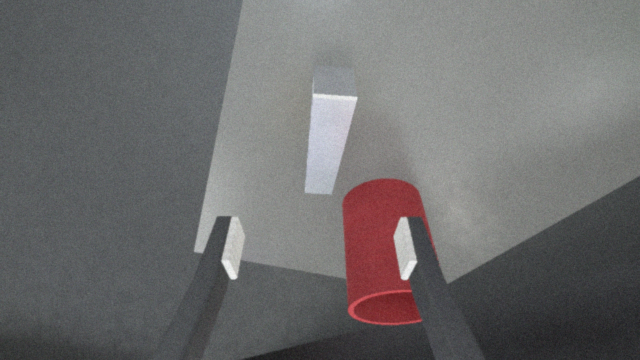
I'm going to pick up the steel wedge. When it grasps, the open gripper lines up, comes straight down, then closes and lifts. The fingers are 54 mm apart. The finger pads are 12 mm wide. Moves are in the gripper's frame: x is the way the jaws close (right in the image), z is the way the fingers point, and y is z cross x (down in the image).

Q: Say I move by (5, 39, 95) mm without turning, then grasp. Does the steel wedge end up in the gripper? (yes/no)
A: yes

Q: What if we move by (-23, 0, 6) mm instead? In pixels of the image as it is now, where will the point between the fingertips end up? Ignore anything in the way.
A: (256, 211)

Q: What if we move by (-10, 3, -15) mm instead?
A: (287, 271)

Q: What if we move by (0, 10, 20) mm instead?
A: (319, 199)

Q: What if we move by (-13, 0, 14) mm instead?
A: (285, 194)

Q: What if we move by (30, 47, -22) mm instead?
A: (390, 332)

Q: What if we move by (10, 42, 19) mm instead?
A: (339, 239)

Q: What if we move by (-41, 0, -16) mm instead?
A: (188, 270)

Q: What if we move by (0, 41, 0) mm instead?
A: (319, 276)
